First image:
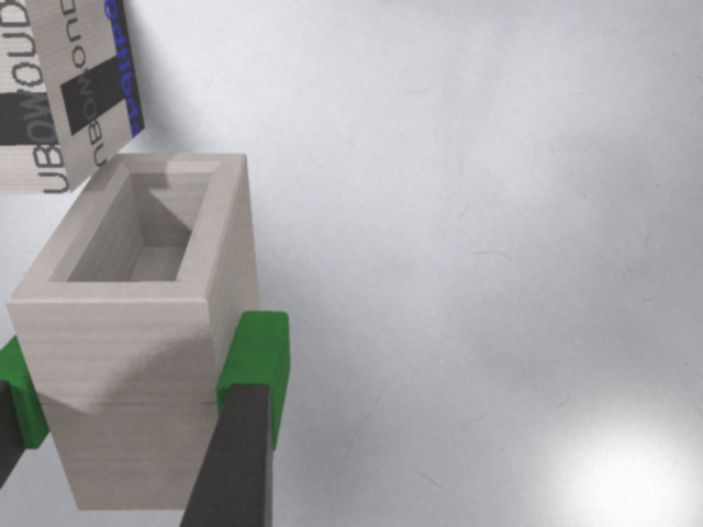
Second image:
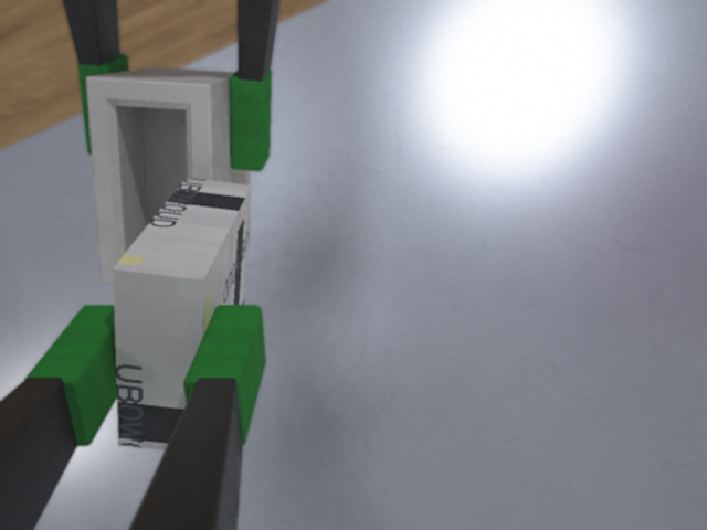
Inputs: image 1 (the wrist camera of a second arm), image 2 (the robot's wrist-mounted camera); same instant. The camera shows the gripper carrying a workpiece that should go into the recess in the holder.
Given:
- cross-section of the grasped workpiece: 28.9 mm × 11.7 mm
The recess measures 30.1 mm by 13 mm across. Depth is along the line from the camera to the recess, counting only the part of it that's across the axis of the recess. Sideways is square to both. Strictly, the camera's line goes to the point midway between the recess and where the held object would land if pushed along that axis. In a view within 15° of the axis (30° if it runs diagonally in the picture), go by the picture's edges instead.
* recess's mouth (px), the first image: [147, 212]
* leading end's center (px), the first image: [74, 157]
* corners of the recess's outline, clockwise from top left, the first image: [128, 164], [211, 164], [172, 275], [62, 275]
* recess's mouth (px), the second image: [152, 189]
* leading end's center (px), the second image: [216, 254]
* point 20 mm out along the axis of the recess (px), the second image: [110, 217]
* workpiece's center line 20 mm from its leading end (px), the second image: [190, 304]
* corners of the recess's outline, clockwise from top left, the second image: [113, 106], [183, 110], [188, 267], [123, 262]
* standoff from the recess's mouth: 3.2 mm
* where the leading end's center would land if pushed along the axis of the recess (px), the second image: [220, 249]
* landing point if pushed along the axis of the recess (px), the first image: [79, 177]
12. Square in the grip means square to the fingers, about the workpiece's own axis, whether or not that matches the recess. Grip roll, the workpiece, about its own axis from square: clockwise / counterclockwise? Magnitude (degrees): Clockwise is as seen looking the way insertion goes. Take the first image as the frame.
clockwise, 8 degrees
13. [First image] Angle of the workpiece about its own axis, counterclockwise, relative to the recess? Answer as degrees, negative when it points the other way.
-4
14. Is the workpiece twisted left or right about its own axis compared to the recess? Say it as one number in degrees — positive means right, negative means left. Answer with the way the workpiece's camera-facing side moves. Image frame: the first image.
-4
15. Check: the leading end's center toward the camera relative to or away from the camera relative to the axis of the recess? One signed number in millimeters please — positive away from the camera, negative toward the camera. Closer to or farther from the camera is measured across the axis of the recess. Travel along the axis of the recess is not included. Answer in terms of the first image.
14.7
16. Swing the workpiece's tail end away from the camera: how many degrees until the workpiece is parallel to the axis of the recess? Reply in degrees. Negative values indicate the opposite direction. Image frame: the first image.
-6
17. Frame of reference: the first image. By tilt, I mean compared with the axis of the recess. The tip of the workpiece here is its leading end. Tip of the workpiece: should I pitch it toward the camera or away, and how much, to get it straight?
Away, 6°
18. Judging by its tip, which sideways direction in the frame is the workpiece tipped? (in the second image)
Left
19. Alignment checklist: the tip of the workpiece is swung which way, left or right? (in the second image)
left
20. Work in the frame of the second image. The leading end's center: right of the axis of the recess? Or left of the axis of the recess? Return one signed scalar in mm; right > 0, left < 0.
12.2
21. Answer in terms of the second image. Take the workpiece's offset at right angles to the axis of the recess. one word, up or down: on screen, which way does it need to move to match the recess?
up
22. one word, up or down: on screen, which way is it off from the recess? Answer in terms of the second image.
down
